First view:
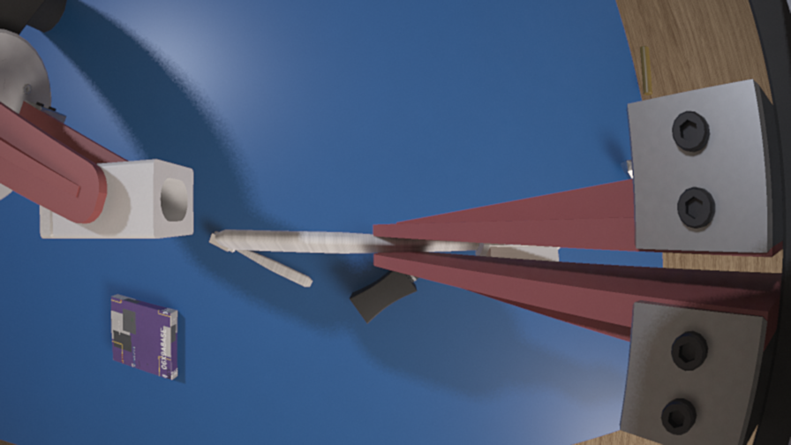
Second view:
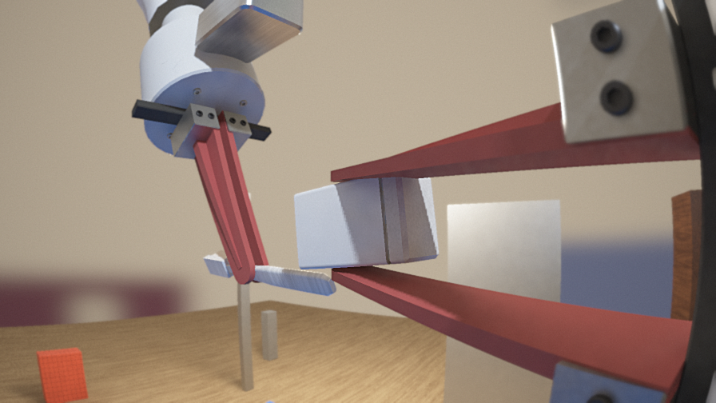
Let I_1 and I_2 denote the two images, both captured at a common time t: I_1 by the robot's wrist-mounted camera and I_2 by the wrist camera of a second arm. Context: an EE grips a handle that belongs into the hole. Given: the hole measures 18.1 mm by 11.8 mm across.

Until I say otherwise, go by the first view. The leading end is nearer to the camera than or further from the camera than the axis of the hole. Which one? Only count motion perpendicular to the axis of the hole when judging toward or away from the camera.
further
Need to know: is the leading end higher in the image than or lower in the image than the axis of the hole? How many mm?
lower, 12 mm
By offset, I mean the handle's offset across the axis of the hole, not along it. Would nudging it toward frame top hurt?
No
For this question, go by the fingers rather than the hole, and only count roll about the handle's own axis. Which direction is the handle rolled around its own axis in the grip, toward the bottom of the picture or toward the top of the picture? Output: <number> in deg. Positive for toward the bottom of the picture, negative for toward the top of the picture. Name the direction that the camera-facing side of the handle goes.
-25
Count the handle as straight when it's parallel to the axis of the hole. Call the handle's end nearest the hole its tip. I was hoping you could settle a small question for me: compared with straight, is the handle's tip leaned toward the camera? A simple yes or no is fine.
No
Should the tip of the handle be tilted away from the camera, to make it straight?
No
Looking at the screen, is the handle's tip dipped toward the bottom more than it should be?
No
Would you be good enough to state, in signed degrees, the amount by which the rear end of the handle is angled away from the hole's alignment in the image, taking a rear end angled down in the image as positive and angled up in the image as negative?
+2°
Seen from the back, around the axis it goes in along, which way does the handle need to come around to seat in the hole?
Counterclockwise
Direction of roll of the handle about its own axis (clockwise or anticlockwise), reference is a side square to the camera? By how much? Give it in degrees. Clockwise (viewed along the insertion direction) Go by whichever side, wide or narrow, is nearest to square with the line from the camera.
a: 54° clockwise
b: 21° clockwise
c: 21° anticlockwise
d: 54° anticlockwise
b
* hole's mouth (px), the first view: [175, 200]
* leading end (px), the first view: [218, 239]
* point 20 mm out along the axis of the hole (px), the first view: [240, 198]
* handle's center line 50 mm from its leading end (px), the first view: [371, 243]
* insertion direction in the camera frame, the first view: [-1.00, 0.01, -0.08]
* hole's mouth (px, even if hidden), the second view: [317, 231]
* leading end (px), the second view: [333, 285]
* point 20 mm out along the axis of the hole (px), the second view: [282, 236]
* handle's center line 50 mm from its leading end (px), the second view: [260, 274]
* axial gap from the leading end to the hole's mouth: 6 mm
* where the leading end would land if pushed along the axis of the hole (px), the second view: [343, 285]
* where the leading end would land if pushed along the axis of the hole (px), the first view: [202, 239]
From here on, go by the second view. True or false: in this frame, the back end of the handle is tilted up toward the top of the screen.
True
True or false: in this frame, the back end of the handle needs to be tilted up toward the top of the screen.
False
